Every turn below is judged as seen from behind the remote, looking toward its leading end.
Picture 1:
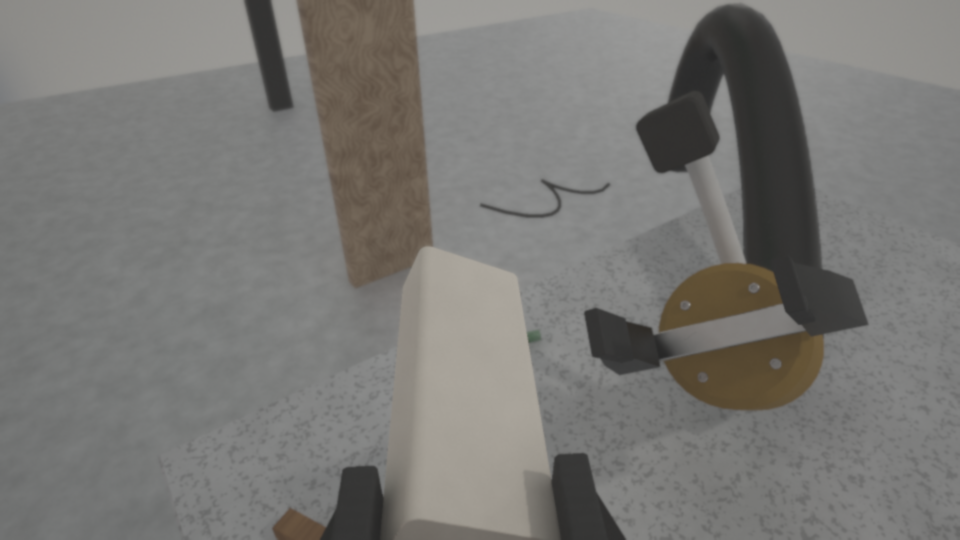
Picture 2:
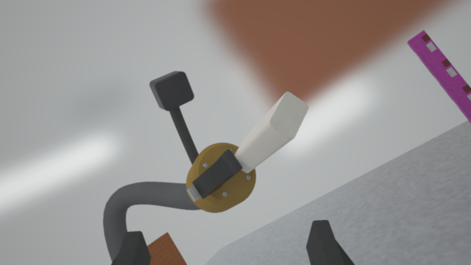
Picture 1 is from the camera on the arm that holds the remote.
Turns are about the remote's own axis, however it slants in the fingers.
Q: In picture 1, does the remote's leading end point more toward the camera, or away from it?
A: away

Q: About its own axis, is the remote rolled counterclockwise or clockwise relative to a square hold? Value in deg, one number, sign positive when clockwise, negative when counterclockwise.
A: 24

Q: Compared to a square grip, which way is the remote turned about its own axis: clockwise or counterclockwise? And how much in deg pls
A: clockwise, 24°
